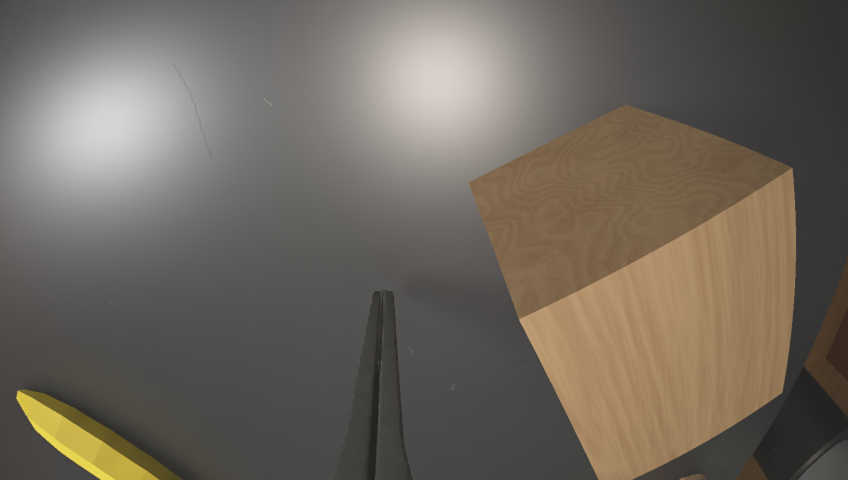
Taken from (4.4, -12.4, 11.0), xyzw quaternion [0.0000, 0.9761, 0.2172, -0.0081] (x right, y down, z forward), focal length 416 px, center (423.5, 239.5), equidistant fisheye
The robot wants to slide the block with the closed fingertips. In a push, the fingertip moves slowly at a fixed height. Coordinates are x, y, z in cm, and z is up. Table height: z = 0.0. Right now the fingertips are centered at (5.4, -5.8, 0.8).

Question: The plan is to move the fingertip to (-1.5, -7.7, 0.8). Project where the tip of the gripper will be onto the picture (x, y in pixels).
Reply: (617, 238)

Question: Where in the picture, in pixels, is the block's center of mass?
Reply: (629, 284)

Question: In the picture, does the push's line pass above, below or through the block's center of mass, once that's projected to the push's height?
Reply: Through it

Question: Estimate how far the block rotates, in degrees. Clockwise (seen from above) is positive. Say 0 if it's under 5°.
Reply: 0

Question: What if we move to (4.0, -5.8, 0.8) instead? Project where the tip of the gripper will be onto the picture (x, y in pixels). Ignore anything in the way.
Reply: (431, 297)

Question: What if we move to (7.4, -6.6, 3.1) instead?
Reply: (294, 321)

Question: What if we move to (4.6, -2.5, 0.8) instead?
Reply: (412, 378)

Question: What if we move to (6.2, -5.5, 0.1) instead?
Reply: (359, 293)
